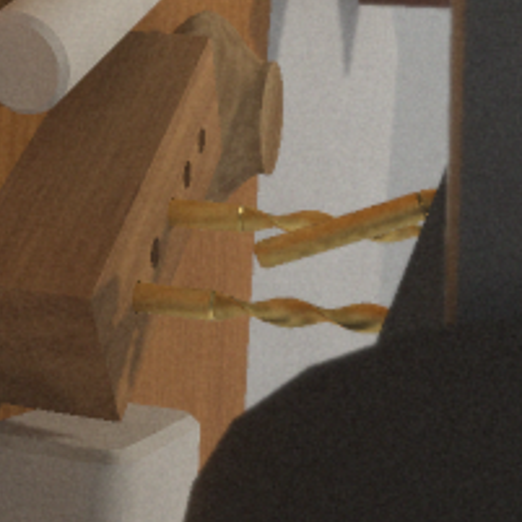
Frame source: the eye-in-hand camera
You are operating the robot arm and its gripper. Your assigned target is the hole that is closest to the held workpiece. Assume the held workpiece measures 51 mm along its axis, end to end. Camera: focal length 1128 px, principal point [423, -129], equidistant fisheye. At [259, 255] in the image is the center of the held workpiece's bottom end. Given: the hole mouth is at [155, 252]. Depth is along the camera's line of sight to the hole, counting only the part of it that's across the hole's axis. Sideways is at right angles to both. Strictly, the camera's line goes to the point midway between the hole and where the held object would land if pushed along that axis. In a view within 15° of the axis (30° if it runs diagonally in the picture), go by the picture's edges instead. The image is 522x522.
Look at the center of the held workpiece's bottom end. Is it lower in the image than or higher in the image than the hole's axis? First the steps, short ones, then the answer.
Leading end at [259, 255], hole at [155, 252]
Gap along the axis ≈ 14.0 mm
Pushed straight in, it lands at [157, 246]
Its miss has a component of 6.9 px toward the top of the picture
Scale that way ≈ 7.33 px/mm
Offset = 6.9 / 7.33 = 0.9 mm
Answer: higher
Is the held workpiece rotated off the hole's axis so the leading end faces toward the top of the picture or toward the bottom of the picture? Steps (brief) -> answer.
Leading end at [259, 255]
20 mm back along its center line: [401, 212]
If it were straight, that would be at [410, 266]
The difference has a component of 53.4 px toward the top of the picture
At about 7.59 px/mm, that's 53.4 / 7.59 = 7.0 mm
Its tail end leans asin(7.0 / 20) = 20° that way, so its leading end points toward the bottom of the picture
Answer: down
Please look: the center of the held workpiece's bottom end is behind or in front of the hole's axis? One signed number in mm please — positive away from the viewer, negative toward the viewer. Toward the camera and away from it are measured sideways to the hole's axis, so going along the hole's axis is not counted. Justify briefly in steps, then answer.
Leading end at [259, 255], hole at [155, 252]
Gap along the axis ≈ 14.0 mm
Pushed straight in, it lands at [157, 246]
Its miss has a component of 1.9 px away from the viewer
Scale that way ≈ 2.09 px/mm
Offset = 1.9 / 2.09 = 0.9 mm
Answer: 0.9
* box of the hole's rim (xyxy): [150, 237, 160, 268]
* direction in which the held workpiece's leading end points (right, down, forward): [-0.94, 0.33, 0.03]
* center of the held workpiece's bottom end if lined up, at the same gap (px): [257, 262]
